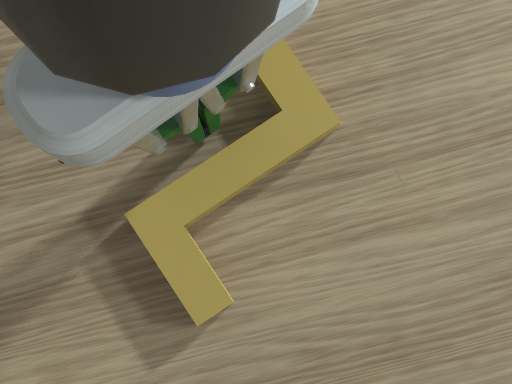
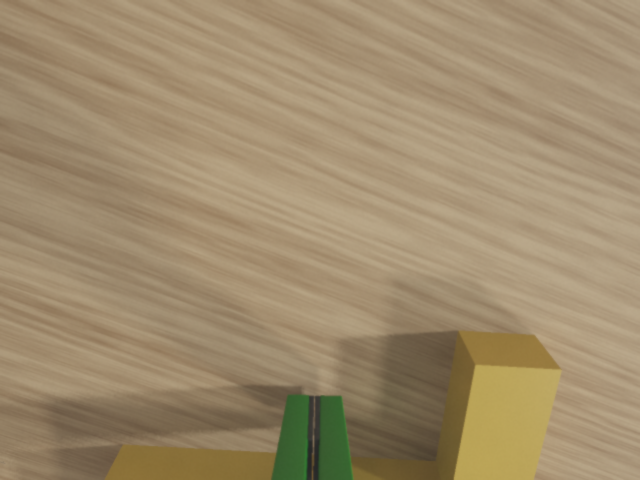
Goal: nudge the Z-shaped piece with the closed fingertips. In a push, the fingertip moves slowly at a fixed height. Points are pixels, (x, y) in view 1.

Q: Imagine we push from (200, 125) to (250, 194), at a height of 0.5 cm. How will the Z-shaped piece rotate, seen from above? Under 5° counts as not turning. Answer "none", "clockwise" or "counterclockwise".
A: none

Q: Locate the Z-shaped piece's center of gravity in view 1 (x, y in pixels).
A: (233, 170)
